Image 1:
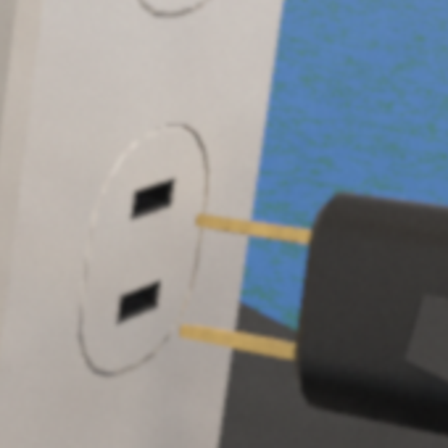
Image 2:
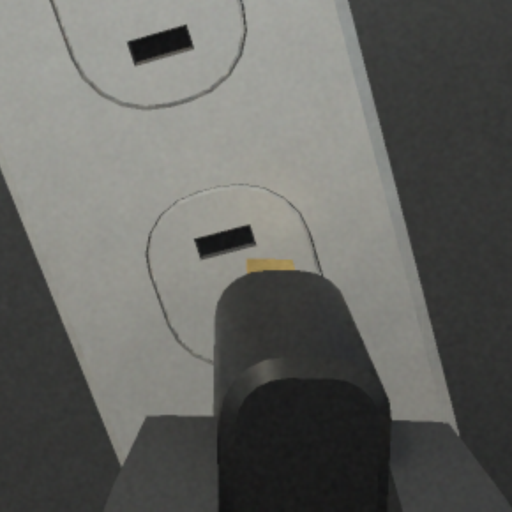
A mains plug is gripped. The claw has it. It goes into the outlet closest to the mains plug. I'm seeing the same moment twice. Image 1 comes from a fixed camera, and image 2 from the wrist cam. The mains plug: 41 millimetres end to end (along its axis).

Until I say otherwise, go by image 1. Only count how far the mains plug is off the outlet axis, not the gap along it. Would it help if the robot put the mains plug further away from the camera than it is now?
No
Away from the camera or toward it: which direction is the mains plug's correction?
Toward the camera.
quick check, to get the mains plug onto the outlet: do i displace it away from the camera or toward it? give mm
toward the camera, 4 mm
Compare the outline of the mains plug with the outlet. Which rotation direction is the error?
Clockwise
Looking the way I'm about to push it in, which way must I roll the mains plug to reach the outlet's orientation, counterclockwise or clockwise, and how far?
Counterclockwise, 18°.
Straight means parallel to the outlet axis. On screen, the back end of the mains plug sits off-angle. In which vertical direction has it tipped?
Up
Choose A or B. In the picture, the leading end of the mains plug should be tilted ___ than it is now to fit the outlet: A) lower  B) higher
B
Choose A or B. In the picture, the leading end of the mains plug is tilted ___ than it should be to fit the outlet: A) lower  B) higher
A
